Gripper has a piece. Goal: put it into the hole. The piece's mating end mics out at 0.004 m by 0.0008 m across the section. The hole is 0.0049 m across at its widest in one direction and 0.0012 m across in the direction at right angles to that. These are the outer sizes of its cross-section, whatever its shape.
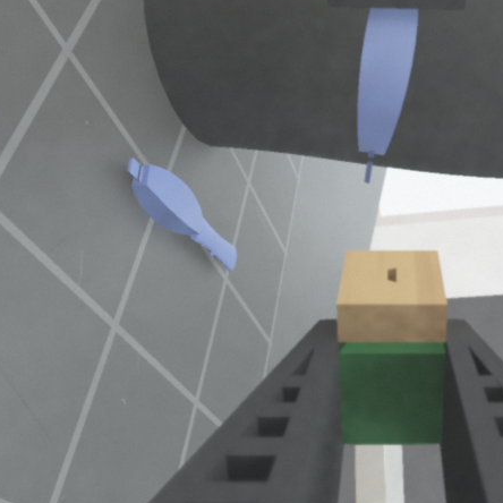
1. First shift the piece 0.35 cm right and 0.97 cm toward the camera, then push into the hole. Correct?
Not yet. Tilt the piece's tail end 10° left and 18° toward the camera, pivoting on its tip. Turn it 2° clockwise, as seen from its tail end. Then make that move, and push it straight in.
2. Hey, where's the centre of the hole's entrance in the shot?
[391, 274]
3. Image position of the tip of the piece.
[366, 182]
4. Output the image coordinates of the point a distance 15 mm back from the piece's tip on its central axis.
[383, 79]
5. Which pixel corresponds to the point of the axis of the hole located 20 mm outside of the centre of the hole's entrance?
[391, 130]
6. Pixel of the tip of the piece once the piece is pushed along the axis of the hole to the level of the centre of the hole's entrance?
[367, 248]
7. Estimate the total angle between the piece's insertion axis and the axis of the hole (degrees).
20
